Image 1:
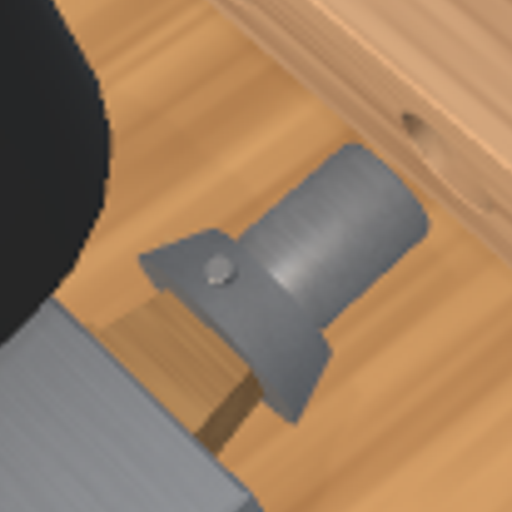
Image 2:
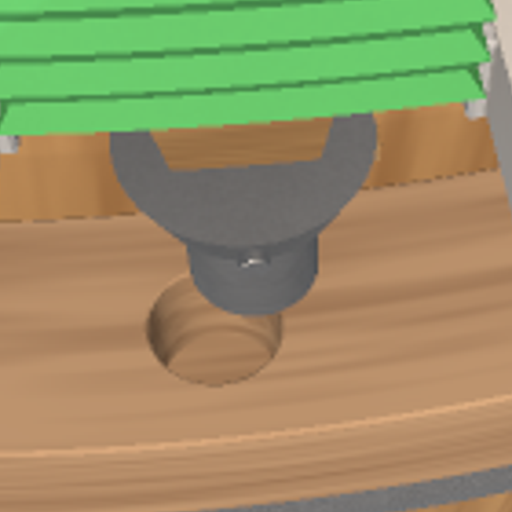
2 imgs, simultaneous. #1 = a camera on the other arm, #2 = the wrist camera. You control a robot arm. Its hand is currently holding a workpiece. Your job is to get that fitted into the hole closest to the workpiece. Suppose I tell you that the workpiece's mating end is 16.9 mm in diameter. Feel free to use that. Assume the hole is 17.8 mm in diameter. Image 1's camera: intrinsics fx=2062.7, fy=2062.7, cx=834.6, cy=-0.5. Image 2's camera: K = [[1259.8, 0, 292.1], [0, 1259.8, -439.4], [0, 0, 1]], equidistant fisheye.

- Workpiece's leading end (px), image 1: (390, 185)
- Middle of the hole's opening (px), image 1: (446, 164)
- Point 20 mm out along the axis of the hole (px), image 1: (333, 263)
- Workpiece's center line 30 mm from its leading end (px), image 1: (220, 338)
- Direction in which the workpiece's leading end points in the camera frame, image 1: [0.66, -0.63, 0.41]
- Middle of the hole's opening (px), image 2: (214, 324)
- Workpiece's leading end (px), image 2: (254, 265)
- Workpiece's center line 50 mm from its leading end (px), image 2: (233, 26)
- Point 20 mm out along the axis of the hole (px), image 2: (205, 253)
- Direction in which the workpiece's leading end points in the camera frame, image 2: [0.02, 0.88, 0.47]
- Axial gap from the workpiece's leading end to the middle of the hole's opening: 6.0 mm
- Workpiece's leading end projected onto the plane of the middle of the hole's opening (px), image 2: (255, 285)
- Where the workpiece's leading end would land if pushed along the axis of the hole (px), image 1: (422, 157)
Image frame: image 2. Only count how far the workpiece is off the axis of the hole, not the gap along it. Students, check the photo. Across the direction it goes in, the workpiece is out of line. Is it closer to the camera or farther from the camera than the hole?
Farther
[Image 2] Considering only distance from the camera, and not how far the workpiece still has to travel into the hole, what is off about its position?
It is too far from the camera
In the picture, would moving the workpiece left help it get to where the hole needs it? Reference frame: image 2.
Yes
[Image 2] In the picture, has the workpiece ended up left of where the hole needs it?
No
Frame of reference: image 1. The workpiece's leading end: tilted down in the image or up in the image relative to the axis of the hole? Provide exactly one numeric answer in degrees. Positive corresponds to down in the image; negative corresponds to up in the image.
-0.9
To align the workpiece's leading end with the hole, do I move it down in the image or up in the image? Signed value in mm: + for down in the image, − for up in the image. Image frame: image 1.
2.8
